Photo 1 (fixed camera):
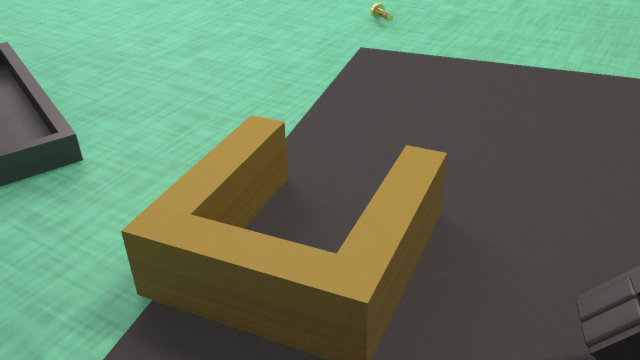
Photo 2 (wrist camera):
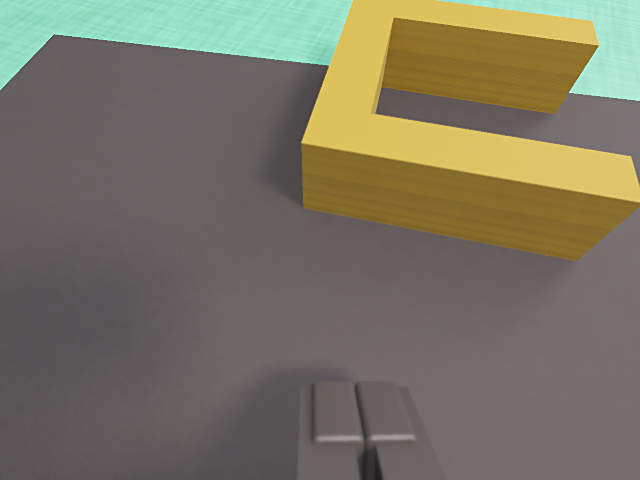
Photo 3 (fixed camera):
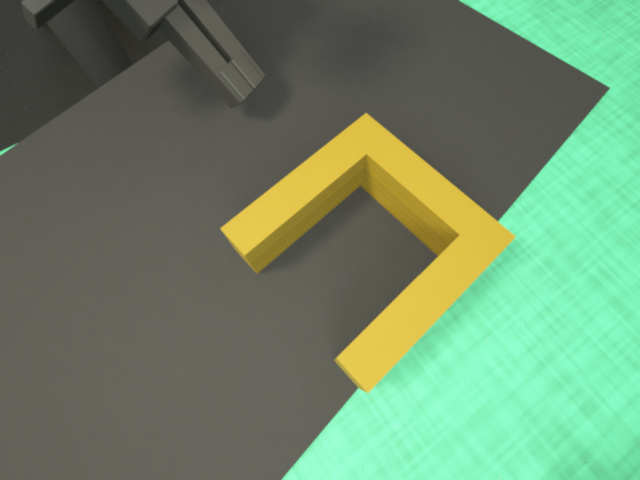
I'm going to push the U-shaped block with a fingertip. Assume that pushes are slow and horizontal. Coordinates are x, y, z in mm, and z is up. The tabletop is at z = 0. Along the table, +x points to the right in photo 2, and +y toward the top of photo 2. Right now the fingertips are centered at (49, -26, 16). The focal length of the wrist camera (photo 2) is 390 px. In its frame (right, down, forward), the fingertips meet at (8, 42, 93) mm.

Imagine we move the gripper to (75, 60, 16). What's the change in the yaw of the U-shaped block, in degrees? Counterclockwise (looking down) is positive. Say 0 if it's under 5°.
0

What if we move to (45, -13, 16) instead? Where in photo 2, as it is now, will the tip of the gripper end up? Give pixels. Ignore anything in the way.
(335, 358)
